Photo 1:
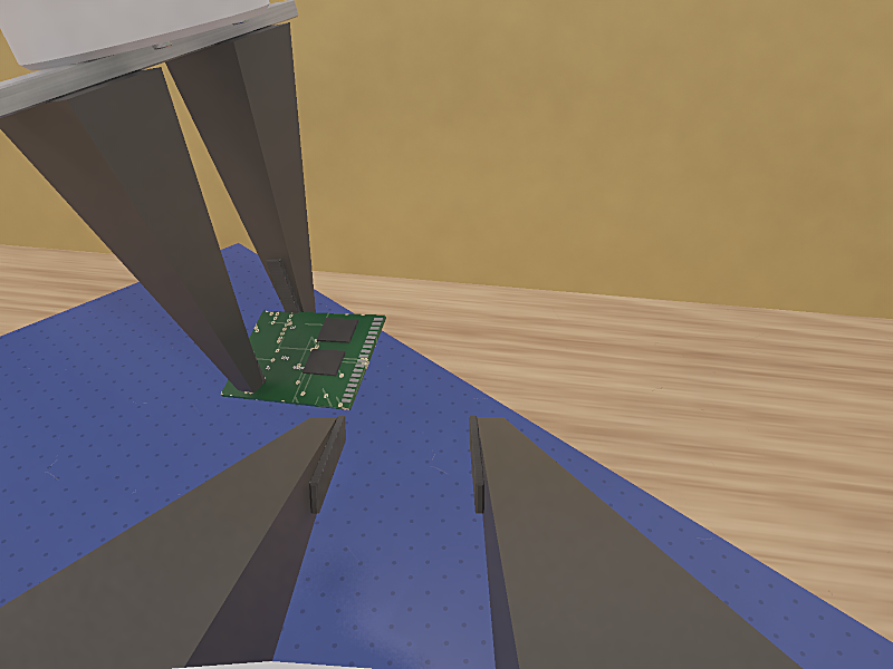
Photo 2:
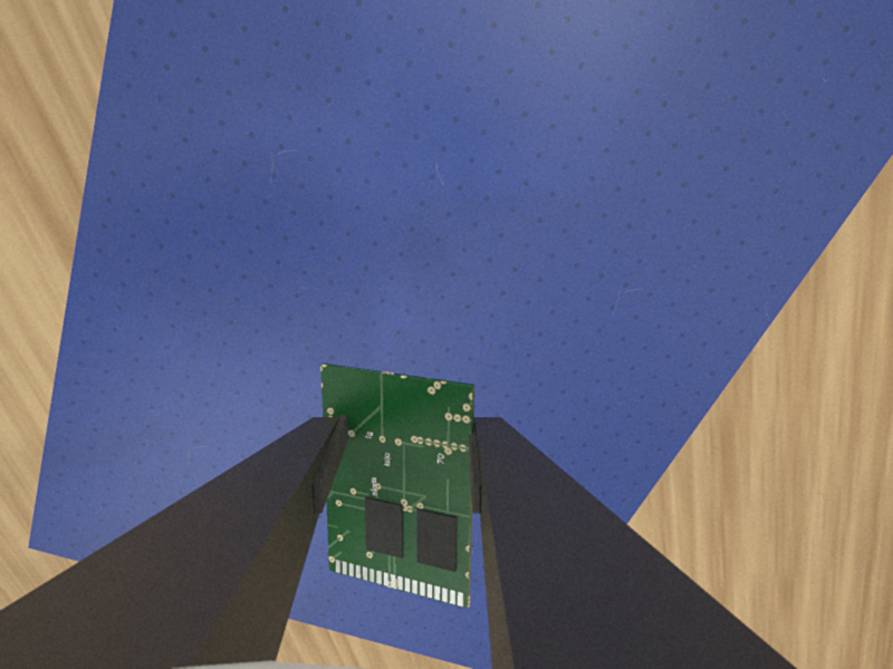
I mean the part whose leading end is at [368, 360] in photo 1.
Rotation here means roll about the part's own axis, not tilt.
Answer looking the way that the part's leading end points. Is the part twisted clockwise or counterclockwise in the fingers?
Clockwise

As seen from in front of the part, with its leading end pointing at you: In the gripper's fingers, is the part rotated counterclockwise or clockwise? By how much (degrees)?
Counterclockwise, 22°

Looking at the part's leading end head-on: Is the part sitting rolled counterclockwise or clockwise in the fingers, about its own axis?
Counterclockwise
